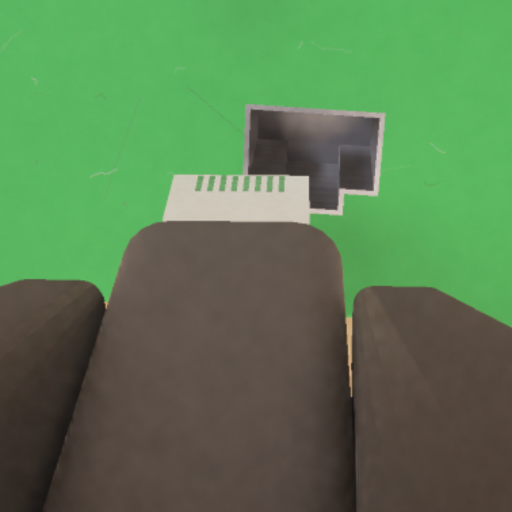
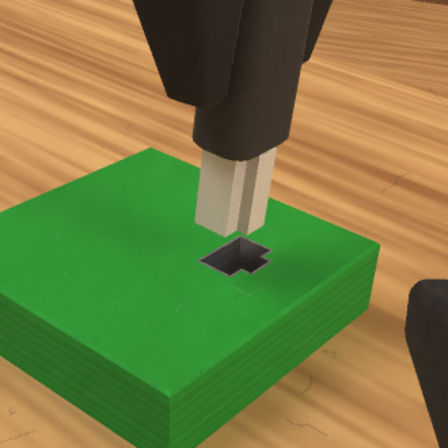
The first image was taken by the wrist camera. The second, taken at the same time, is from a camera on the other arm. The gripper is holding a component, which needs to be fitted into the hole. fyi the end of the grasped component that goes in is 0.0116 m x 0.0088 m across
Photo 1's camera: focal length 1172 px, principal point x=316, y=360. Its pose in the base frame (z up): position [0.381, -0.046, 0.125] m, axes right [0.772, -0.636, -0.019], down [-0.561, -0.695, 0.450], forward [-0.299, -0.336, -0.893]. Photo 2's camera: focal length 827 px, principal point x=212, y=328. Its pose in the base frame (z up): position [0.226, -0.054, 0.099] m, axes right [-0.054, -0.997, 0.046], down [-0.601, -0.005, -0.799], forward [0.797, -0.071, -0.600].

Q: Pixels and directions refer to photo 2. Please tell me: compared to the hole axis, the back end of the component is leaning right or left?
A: Right
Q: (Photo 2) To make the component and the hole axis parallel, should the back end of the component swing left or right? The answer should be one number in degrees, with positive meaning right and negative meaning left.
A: -4
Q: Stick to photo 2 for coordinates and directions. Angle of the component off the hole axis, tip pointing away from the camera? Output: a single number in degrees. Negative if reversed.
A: 1
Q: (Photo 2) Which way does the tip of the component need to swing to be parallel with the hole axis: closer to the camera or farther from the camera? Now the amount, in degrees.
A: Closer, 1°
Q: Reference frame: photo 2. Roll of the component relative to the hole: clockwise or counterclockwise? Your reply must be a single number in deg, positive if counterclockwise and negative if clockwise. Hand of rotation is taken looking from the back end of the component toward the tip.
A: 3
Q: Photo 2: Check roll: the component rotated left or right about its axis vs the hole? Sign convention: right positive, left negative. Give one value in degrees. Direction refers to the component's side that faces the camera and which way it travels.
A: 3
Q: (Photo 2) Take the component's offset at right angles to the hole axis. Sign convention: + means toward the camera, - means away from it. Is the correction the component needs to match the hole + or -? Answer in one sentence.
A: The correction is -.
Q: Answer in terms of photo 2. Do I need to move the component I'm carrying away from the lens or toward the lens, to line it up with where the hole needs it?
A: I need to move it away from the lens.
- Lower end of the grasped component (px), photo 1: x=242, y=209
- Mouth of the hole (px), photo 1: x=312, y=150
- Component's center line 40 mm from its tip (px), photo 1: x=211, y=478
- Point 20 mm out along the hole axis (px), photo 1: x=307, y=222
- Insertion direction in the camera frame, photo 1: [0.02, -0.45, 0.89]
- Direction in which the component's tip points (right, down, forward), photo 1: [-0.01, -0.50, 0.86]
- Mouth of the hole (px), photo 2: x=235, y=255
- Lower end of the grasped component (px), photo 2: x=229, y=219
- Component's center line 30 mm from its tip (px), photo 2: x=254, y=49
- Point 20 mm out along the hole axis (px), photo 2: x=242, y=157
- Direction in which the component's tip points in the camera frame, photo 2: [-0.11, 0.79, 0.61]
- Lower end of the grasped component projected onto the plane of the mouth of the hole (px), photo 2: x=226, y=272
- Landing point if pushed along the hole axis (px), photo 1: x=251, y=171
